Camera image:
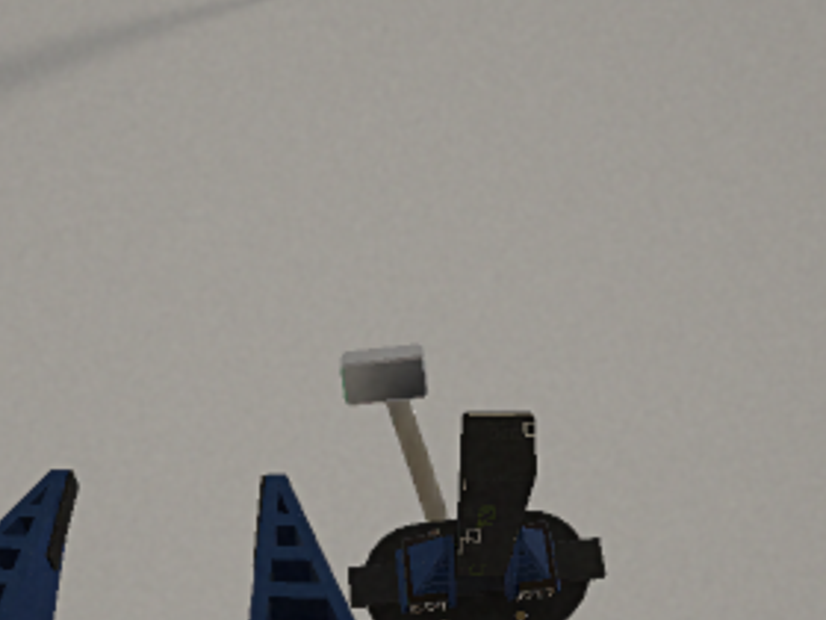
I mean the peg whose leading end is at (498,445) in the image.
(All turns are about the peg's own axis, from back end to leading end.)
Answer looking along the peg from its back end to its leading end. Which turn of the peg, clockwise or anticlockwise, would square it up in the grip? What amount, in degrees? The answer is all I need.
clockwise, 8°
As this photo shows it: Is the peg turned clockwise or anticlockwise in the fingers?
clockwise
